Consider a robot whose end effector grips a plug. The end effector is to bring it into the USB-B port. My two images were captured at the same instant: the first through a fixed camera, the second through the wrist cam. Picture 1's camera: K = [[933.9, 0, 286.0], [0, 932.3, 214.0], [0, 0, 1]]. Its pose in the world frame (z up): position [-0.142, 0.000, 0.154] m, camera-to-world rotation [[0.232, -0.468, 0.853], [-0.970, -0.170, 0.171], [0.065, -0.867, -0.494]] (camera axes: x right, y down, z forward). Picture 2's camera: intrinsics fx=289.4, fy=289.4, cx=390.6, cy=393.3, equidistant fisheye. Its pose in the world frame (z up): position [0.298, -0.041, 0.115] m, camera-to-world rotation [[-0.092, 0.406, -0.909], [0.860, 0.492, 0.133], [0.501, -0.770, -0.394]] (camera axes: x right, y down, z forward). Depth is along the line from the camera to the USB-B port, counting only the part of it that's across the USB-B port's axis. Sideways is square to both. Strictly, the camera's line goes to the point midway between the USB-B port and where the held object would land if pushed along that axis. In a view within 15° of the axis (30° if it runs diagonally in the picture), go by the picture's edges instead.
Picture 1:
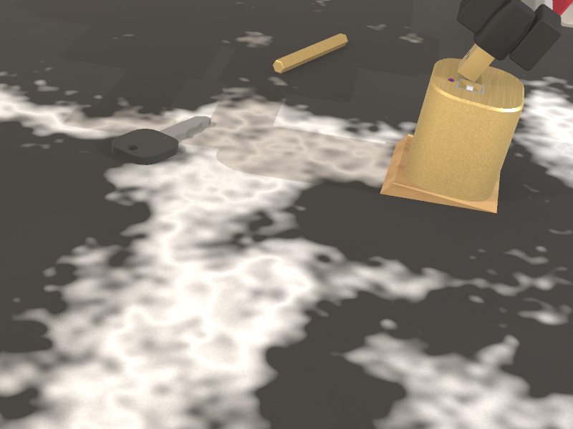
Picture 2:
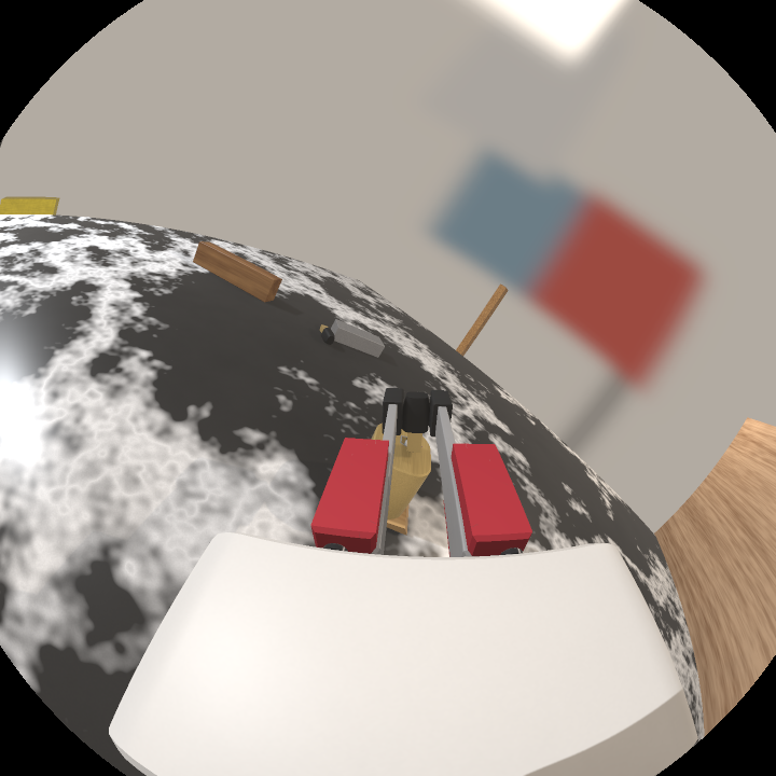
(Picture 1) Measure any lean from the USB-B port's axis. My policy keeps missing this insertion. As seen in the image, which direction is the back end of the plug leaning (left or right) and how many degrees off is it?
Right, 22 degrees
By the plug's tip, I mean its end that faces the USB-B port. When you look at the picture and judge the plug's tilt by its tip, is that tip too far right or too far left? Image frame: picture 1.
The tip is too far left.
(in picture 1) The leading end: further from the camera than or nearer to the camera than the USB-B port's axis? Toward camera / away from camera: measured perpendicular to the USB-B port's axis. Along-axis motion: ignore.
Further
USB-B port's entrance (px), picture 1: [470, 85]
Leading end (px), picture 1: [466, 73]
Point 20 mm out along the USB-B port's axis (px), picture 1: [488, 31]
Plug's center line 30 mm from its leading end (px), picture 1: [522, 6]
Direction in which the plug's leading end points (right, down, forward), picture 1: [-0.52, 0.66, 0.55]
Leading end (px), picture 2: [413, 448]
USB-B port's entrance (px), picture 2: [408, 442]
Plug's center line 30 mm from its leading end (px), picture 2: [417, 395]
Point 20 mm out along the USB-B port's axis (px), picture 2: [424, 412]
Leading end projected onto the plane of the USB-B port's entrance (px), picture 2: [412, 450]
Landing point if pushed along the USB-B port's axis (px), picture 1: [464, 77]
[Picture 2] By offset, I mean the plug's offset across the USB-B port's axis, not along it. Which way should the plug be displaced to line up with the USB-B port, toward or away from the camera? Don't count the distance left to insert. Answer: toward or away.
away
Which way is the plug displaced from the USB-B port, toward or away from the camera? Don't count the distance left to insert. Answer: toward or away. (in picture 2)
toward
